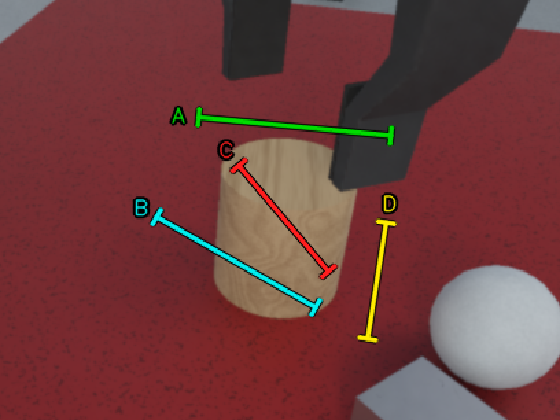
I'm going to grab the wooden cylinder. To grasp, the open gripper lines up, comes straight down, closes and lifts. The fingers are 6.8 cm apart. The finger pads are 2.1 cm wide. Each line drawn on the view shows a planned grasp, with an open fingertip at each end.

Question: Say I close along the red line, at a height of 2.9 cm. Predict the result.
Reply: It's held firmly, and lifts cleanly.
